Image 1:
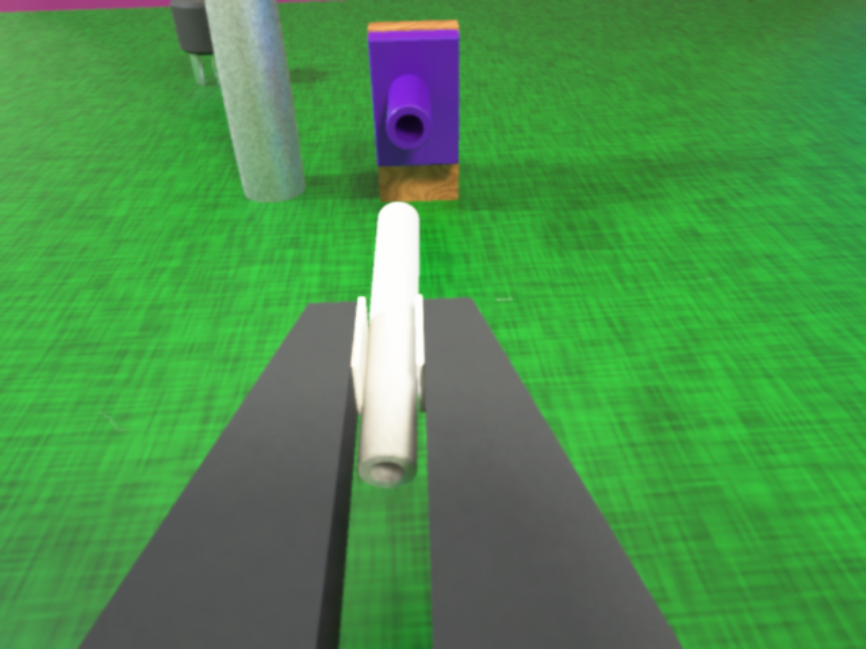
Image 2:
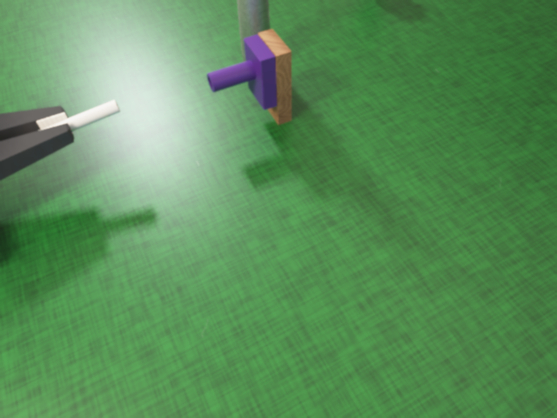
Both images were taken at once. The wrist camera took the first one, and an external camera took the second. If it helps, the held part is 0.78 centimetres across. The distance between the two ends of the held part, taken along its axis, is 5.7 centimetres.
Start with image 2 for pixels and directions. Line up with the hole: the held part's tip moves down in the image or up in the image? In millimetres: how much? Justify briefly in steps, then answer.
Tip at (117, 105), hole at (210, 83)
Gap along the axis ≈ 59.5 mm
Pushed straight in, it lands at (208, 77)
Its miss has a component of 5.6 px up in the image
Scale that way ≈ 1.62 px/mm
Offset = 5.6 / 1.62 = 3.5 mm
=> Down, 3.5 mm
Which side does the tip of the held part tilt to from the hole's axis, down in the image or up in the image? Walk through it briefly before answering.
Tip at (117, 105)
20 mm back along its center line: (86, 118)
If it were straight, that would be at (84, 116)
The difference has a component of 2.7 px down in the image
At about 1.74 px/mm, that's 2.7 / 1.74 = 1.6 mm
Its rear end leans asin(1.6 / 20) = 5° that way, so its tip points up in the image
=> Up
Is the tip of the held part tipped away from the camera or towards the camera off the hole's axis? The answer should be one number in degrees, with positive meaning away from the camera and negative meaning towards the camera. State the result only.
-5
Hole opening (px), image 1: (409, 128)
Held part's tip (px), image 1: (398, 220)
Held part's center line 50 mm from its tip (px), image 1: (389, 426)
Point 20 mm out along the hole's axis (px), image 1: (409, 156)
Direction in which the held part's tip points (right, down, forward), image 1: [-0.01, -0.68, 0.73]
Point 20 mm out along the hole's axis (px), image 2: (180, 92)
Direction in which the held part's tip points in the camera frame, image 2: [0.90, -0.41, 0.13]
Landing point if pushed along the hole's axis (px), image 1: (401, 118)
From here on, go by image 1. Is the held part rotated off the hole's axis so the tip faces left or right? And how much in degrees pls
Right, 1°
